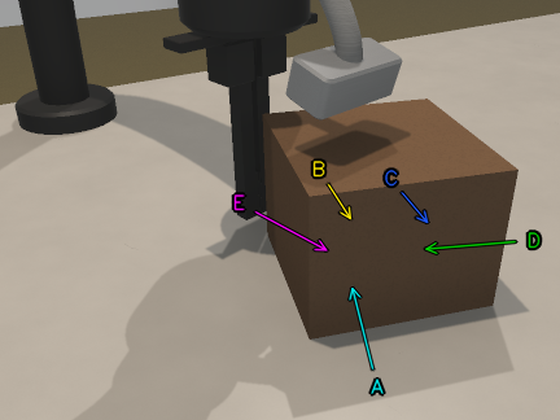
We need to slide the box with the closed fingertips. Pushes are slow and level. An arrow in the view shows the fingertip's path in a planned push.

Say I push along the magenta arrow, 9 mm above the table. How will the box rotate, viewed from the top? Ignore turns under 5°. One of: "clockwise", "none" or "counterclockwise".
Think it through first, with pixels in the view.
The push goes from (255, 211) to (326, 249).
In the view, it goes mostly right.
The center of mass is at (374, 206). Projected to the push's height, it's at (371, 255).
The push's line passes below the center of mass.
Pushing right, below the center of mass, turns it counterclockwise.
Answer: counterclockwise
